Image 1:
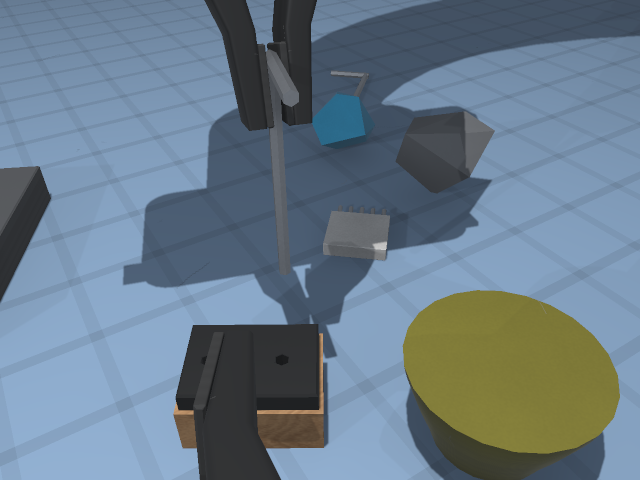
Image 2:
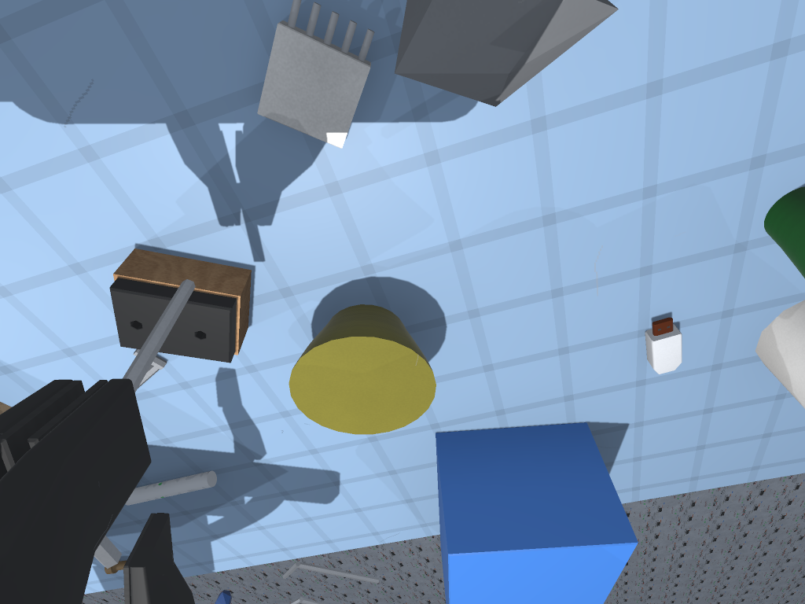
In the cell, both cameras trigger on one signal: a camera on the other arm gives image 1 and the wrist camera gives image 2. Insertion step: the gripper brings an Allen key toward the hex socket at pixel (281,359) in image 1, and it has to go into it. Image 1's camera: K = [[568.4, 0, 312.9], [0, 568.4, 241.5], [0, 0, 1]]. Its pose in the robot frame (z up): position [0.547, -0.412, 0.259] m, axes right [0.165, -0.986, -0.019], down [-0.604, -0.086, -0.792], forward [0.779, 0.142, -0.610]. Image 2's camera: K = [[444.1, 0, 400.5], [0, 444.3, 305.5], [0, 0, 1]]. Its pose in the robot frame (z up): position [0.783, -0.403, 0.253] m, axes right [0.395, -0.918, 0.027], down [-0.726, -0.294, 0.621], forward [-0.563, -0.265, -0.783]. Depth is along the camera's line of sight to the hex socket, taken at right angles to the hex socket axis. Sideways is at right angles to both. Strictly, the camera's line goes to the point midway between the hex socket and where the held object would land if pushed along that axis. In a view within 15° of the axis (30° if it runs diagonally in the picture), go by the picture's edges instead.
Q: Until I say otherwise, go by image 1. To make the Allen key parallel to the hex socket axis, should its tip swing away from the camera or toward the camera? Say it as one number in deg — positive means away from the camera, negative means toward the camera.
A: 0

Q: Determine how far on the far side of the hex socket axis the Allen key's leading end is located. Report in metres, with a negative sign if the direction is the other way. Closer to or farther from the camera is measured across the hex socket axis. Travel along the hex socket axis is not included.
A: 0.0296

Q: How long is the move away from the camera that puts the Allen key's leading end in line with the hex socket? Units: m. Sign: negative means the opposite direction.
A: -0.0296

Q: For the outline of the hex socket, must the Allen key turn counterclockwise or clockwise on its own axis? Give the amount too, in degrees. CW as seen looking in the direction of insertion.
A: clockwise, 14°

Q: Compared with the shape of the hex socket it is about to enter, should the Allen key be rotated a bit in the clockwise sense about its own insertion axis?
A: Yes
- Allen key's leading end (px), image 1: (284, 271)
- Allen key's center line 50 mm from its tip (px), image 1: (275, 132)
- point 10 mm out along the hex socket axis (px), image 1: (279, 336)
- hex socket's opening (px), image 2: (200, 335)
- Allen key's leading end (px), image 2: (189, 283)
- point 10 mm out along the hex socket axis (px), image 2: (191, 354)
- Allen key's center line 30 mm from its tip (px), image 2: (148, 351)
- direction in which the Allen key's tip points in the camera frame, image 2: [-0.03, -0.62, 0.78]
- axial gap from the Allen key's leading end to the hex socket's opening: 0.0083 m
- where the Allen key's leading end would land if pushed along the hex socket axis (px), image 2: (198, 268)
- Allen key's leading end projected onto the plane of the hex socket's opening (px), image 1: (286, 290)
